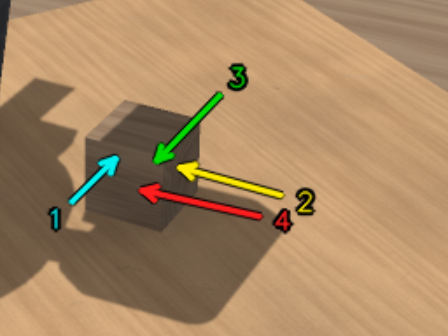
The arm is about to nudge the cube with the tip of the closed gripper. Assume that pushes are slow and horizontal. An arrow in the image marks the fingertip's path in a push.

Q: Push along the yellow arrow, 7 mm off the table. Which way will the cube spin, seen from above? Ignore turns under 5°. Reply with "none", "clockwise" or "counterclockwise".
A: counterclockwise
